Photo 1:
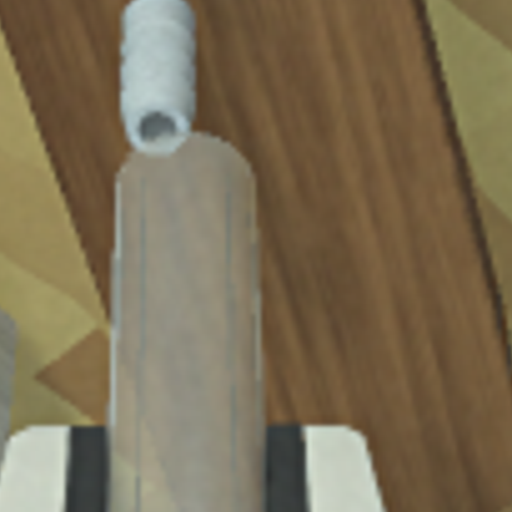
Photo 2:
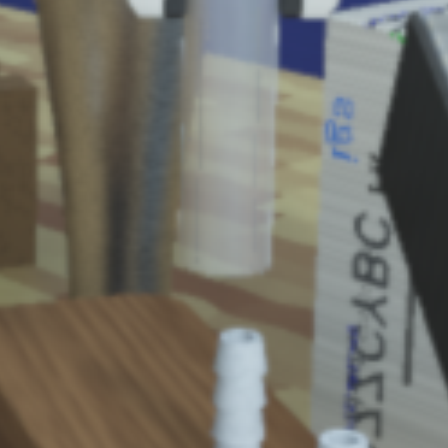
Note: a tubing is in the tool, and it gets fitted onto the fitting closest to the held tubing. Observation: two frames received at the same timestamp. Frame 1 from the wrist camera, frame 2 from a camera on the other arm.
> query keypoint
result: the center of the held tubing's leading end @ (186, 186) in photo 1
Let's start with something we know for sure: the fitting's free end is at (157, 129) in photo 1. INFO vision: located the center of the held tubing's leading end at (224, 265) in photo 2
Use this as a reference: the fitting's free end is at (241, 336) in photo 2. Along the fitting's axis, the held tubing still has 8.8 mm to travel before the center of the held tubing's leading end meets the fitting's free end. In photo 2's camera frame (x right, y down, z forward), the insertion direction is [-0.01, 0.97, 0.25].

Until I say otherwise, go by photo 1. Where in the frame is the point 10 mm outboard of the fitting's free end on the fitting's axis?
(156, 201)
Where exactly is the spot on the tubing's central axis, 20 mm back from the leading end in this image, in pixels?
(186, 362)
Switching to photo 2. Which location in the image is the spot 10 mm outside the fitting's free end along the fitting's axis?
(243, 254)
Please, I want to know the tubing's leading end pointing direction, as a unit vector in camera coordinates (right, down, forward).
[-0.01, 0.98, 0.19]
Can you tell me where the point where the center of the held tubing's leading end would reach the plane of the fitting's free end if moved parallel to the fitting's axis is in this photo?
(222, 338)
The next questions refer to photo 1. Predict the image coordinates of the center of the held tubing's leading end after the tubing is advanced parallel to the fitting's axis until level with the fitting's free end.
(185, 124)
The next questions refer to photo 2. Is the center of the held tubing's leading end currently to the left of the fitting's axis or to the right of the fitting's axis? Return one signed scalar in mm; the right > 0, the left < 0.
-2.1
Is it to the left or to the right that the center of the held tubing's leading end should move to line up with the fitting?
right
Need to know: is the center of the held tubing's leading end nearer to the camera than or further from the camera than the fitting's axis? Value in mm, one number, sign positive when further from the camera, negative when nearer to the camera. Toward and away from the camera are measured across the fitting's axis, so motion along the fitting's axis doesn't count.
-0.7
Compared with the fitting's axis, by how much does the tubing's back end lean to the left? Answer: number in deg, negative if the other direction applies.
0
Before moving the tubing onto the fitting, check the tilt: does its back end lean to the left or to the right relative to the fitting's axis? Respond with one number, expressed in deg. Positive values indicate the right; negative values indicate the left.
0
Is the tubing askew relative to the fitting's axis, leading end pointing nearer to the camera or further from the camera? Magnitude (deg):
3° nearer
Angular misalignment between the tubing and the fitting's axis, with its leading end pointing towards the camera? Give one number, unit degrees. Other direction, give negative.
+3
